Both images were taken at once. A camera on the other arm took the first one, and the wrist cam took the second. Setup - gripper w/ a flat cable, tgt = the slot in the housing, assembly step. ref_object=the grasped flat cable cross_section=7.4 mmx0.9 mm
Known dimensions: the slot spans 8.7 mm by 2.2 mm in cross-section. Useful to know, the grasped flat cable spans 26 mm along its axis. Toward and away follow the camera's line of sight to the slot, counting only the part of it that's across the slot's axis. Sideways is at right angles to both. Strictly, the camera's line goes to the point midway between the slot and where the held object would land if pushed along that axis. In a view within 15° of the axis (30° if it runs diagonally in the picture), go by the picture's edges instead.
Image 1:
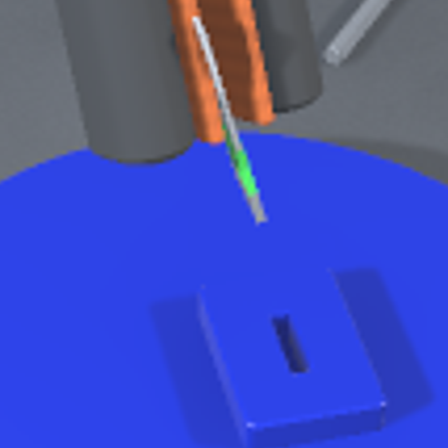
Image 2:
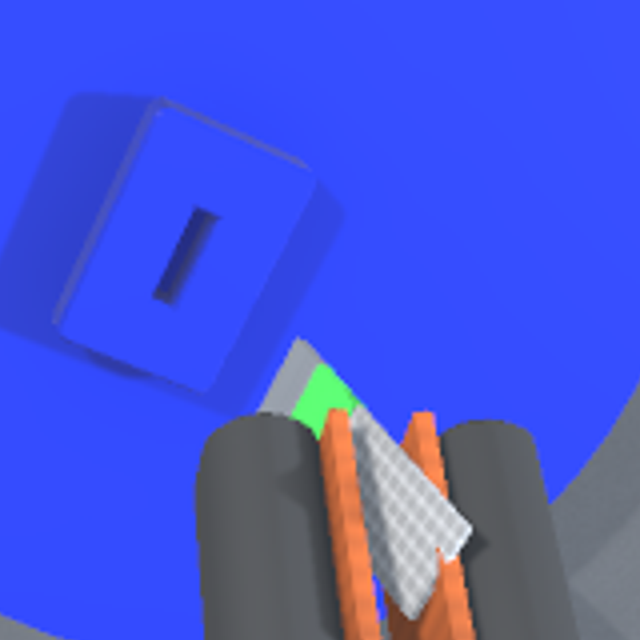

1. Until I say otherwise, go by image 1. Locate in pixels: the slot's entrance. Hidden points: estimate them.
(291, 341)
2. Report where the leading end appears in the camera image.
(251, 199)
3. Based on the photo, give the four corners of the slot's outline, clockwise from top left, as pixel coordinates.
(270, 315), (290, 312), (312, 368), (292, 371)
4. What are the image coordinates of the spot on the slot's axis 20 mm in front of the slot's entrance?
(302, 204)
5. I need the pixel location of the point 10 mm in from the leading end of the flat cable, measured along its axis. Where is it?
(229, 128)
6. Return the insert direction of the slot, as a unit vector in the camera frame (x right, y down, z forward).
[-0.07, 0.79, 0.61]
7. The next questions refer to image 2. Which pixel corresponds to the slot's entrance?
(184, 259)
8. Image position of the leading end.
(279, 381)
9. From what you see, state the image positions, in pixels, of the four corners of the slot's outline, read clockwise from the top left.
(195, 208), (218, 218), (174, 308), (151, 298)
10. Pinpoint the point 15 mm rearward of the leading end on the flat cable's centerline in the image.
(366, 486)
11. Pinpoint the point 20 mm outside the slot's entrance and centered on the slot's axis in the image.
(222, 341)
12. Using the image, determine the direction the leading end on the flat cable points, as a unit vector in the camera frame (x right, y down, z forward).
[-0.31, -0.61, 0.73]
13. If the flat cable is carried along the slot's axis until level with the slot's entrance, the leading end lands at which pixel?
(232, 291)
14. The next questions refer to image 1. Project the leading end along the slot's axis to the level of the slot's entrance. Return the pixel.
(242, 343)
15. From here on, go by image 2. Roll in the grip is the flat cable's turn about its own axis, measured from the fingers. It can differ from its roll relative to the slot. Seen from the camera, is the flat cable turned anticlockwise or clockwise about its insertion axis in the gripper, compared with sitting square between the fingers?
Clockwise
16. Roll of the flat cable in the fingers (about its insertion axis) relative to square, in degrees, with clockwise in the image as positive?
20.8°
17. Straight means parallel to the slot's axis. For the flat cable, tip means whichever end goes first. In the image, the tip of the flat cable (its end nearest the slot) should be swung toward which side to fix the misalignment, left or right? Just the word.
right
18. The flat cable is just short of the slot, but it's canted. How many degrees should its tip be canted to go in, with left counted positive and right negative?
-8.1°
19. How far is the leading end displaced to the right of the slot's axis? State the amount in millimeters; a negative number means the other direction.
+2.5
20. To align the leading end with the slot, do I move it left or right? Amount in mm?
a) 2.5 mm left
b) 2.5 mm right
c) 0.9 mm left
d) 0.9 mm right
a
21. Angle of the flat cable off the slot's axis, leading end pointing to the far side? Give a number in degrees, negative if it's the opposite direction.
-13.5
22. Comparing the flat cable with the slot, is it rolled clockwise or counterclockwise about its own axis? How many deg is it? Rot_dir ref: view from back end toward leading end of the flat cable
1.9° counterclockwise
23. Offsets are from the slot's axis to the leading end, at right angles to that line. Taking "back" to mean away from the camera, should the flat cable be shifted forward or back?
forward
